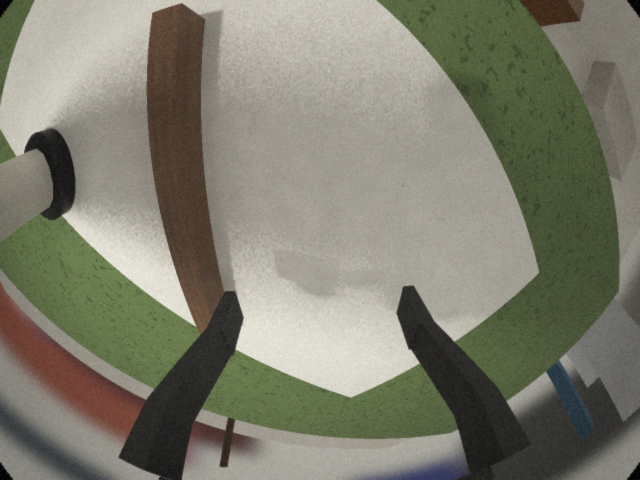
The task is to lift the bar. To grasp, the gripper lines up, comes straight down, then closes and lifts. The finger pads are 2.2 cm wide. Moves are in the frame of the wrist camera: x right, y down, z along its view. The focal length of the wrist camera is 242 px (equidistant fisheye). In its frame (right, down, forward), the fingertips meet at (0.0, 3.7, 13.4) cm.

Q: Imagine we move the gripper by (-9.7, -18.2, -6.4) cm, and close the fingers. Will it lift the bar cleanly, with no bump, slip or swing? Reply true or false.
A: false
